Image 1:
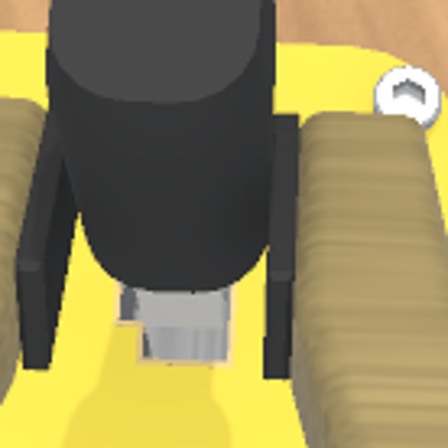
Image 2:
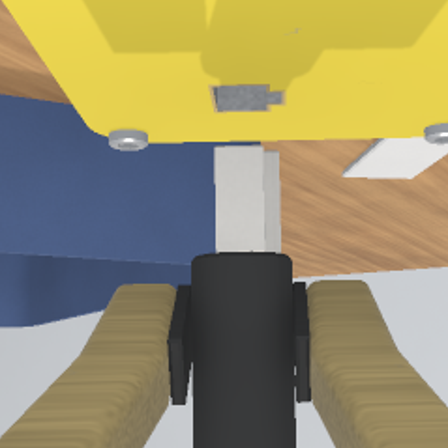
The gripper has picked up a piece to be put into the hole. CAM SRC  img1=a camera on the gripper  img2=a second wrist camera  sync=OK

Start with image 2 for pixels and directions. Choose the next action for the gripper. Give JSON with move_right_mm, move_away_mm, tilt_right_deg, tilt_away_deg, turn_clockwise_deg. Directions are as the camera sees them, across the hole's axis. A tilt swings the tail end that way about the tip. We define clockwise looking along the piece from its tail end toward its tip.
{"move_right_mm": 0.2, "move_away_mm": 0.0, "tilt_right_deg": 0, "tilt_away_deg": 0, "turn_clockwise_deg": 0}
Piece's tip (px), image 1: (187, 261)
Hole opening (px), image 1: (188, 291)
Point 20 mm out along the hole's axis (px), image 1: (179, 210)
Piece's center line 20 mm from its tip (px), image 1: (177, 172)
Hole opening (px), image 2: (240, 98)
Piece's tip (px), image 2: (240, 155)
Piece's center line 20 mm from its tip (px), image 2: (242, 294)
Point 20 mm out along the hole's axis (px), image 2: (243, 236)
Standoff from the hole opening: 8.2 mm
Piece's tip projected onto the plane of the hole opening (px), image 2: (239, 98)
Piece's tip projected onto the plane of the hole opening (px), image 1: (191, 291)
